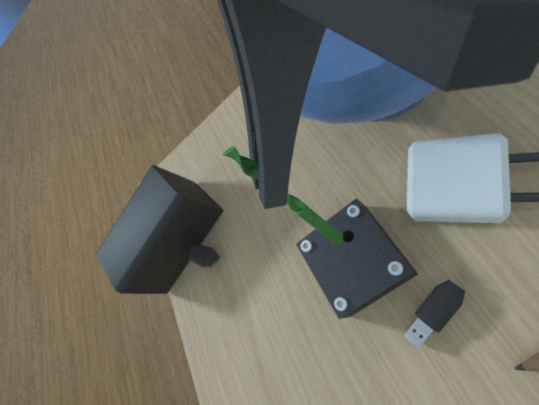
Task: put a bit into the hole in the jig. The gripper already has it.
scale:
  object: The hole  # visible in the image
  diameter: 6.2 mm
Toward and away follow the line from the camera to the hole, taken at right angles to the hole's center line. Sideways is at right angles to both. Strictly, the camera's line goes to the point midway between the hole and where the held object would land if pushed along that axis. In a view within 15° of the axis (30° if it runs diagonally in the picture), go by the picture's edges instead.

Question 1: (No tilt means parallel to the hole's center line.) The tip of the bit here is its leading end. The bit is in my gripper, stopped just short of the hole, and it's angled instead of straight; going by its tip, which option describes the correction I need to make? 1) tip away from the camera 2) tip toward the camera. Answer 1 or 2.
1

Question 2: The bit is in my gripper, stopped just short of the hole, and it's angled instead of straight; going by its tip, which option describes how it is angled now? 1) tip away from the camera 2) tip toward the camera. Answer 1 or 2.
2

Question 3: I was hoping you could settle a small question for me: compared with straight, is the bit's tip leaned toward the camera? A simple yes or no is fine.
Yes

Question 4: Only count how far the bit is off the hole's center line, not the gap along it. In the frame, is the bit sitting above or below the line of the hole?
Below

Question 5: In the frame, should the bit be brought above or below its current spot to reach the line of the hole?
Above

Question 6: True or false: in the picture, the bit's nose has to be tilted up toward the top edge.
True

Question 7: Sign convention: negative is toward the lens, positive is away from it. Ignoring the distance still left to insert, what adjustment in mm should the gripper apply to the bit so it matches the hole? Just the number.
7.4

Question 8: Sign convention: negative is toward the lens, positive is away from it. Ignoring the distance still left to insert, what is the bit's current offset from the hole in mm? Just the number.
-7.4

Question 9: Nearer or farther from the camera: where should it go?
farther
